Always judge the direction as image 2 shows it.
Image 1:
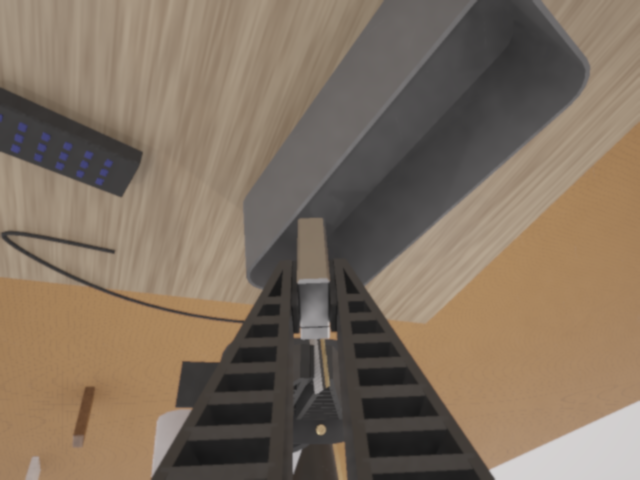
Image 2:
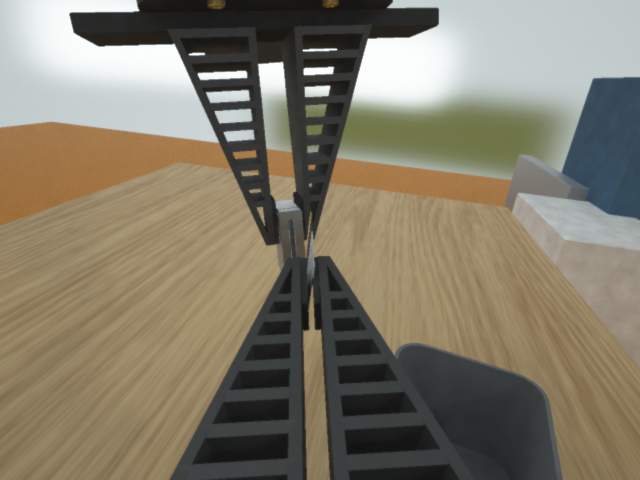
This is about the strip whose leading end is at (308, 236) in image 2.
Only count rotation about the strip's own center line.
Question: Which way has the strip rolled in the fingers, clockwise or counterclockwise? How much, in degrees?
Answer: Clockwise, 7 degrees
